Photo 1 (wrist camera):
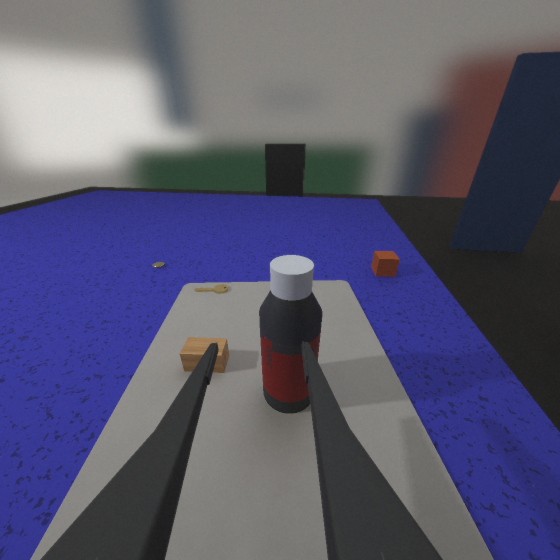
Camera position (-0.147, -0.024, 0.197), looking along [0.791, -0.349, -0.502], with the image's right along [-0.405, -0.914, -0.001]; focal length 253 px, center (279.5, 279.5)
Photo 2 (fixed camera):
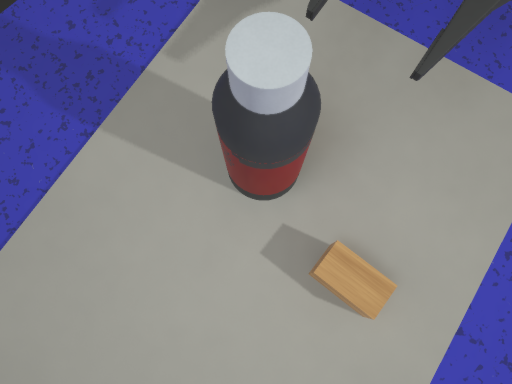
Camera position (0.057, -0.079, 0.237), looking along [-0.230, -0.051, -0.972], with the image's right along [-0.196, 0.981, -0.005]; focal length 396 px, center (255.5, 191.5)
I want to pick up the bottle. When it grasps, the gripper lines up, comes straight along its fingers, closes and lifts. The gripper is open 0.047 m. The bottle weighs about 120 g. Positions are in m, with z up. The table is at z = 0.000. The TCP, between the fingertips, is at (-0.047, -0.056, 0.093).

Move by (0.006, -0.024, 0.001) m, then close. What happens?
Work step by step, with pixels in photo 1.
Open fingertips: (254, 326) and (331, 326)
Their height above the table: 0.094 m
Way in: clear.
Between the pads: nothing. They close 0.006 m short of it.
Answer: The fingers miss it, and close on air.

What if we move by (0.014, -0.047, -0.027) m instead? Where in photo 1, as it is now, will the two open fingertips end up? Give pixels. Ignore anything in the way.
(283, 340) and (348, 340)

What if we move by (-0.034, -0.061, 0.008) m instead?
(345, 343) and (434, 342)

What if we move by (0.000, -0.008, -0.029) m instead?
(236, 376) and (310, 375)

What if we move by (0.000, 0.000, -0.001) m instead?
(218, 347) and (301, 346)
